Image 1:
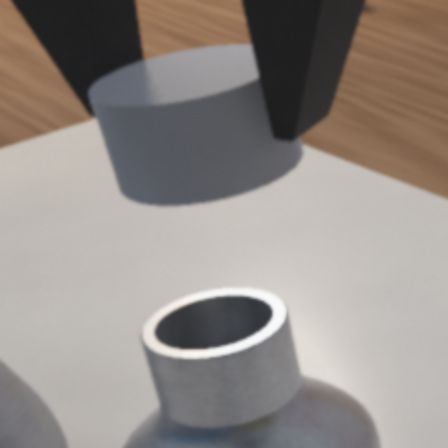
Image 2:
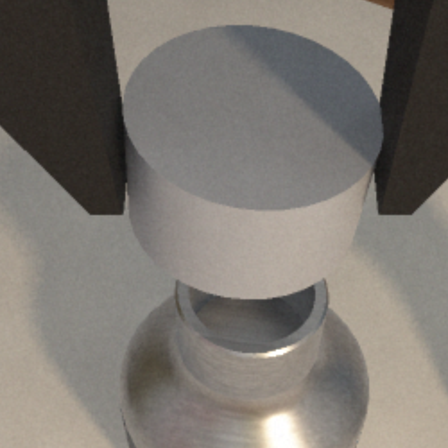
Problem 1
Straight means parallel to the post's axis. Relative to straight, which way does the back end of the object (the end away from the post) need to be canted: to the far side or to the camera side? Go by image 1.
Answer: Camera side
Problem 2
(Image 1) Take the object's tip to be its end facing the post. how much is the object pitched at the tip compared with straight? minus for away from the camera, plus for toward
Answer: +2°
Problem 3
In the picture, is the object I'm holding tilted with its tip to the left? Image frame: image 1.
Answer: No
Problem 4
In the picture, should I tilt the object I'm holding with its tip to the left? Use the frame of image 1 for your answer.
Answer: Yes
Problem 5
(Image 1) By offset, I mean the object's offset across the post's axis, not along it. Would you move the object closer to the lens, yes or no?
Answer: Yes
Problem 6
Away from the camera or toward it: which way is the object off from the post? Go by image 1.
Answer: away
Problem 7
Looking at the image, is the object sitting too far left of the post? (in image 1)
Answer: No
